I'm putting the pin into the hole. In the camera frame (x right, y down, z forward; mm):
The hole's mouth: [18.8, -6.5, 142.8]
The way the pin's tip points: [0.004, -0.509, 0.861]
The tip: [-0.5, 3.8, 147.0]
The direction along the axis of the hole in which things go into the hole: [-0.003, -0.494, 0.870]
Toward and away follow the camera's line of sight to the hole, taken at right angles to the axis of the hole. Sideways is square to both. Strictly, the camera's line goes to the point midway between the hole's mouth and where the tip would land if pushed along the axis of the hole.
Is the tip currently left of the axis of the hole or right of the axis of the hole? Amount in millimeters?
20.7 mm left

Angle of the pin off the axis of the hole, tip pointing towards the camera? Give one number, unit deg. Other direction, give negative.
1

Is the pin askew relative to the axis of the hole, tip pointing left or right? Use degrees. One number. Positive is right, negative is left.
0

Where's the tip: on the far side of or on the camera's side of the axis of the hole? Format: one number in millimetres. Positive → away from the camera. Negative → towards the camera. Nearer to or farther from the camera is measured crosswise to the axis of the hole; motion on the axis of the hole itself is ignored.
8.3
